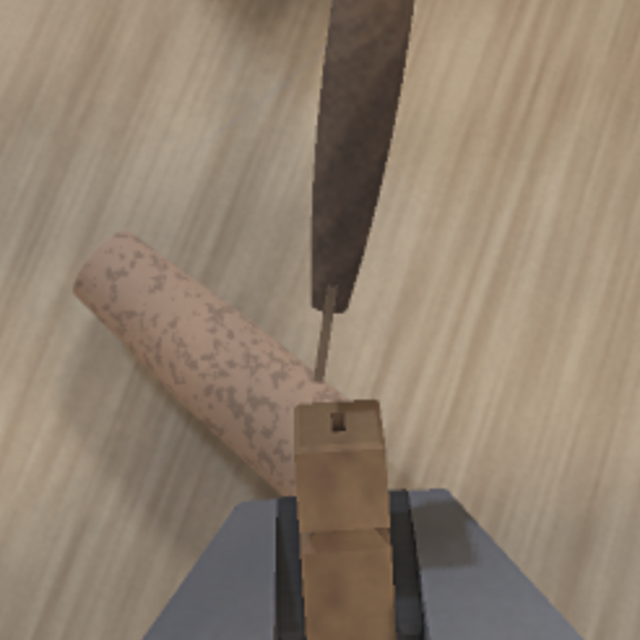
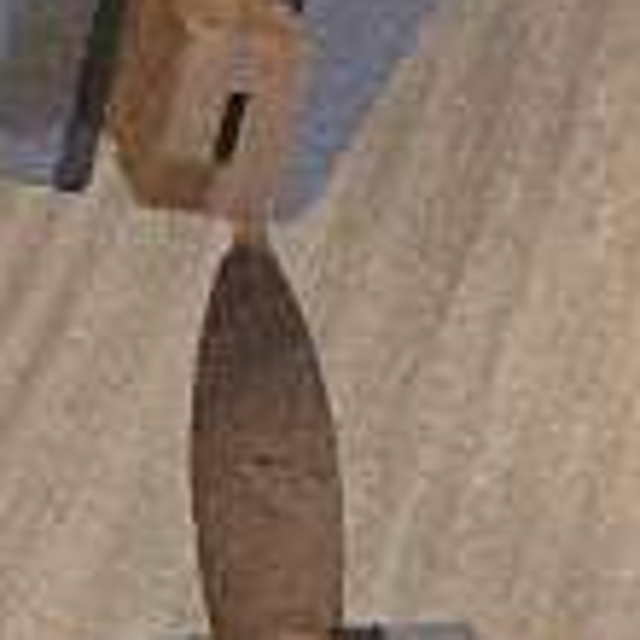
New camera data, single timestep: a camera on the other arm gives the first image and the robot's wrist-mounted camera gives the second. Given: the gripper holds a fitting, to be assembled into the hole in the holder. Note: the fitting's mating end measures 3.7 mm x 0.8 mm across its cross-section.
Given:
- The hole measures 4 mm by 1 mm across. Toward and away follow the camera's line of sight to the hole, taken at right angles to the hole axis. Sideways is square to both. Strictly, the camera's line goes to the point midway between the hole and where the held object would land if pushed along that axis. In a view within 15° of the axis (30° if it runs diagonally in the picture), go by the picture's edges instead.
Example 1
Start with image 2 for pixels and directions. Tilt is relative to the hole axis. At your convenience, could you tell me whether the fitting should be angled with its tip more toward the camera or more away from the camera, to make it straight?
Toward

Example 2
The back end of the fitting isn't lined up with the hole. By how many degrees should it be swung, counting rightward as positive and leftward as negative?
+9°

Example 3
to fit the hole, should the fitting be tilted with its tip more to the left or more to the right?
left

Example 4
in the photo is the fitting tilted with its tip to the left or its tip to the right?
right

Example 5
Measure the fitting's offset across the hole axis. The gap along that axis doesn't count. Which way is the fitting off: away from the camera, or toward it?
away
